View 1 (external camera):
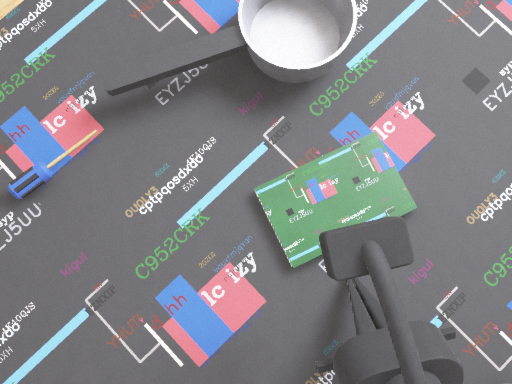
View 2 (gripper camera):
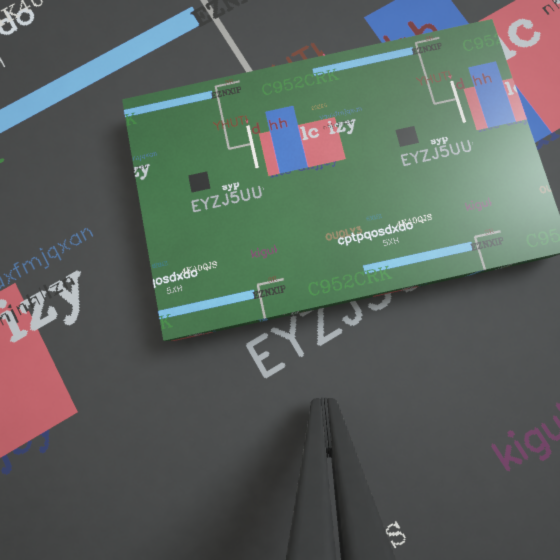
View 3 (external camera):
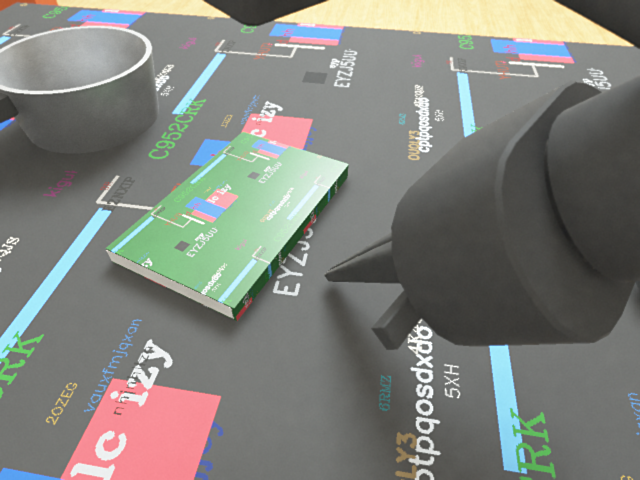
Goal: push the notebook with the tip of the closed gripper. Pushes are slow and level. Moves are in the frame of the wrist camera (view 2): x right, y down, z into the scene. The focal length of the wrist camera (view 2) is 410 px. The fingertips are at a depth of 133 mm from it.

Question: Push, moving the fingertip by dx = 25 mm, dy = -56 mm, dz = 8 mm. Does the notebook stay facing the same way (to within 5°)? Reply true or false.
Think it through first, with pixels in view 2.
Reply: The push goes from [323, 402] to [392, 231].
In view 2, it goes mostly up.
The center of mass is at [334, 178].
The push's line passes right of the center of mass.
Pushing up, right of the center of mass, turns it counterclockwise.
Answer: false
